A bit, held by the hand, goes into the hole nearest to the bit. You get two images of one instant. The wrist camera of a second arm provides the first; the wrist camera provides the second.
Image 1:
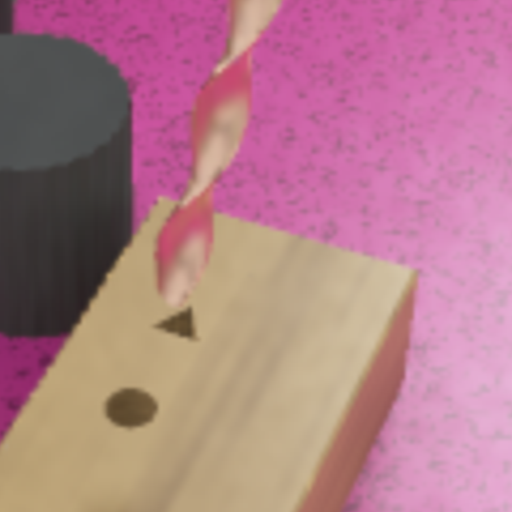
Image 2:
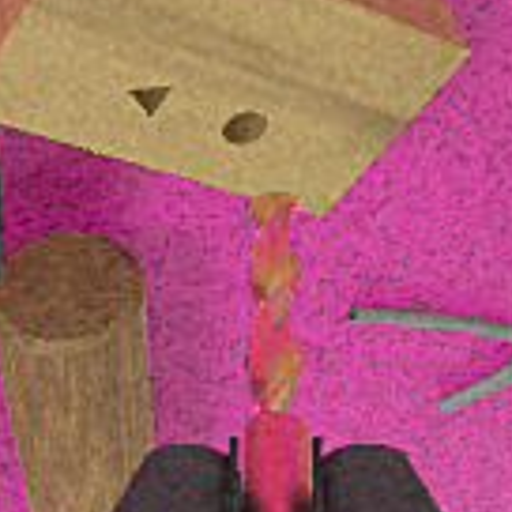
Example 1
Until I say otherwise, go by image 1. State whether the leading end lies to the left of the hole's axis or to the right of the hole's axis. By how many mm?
right, 5.1 mm
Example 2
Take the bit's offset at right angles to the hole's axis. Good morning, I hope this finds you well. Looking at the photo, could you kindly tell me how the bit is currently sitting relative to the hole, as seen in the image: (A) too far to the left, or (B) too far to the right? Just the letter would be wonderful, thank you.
B
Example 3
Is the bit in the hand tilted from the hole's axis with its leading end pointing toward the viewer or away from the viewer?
toward
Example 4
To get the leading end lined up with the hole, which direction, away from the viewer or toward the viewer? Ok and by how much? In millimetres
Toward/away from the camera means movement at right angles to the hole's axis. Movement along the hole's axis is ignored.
toward, 0.8 mm
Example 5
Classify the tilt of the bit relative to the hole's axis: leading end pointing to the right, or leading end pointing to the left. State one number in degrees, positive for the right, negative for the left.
-15
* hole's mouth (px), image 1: (130, 408)
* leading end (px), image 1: (170, 292)
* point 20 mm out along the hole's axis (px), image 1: (127, 292)
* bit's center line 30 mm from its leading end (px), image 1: (236, 55)
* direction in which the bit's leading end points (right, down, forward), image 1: [-0.25, 0.78, 0.58]
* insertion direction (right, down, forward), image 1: [0.00, 0.60, 0.80]
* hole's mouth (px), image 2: (245, 128)
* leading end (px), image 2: (275, 201)
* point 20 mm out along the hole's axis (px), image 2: (276, 231)
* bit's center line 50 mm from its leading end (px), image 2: (276, 480)
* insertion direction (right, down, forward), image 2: [-0.20, -0.70, 0.69]
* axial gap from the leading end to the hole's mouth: 19.1 mm
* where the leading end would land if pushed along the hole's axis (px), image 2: (245, 103)
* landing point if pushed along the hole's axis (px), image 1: (170, 402)
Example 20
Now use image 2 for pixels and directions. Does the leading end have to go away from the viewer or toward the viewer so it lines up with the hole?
away
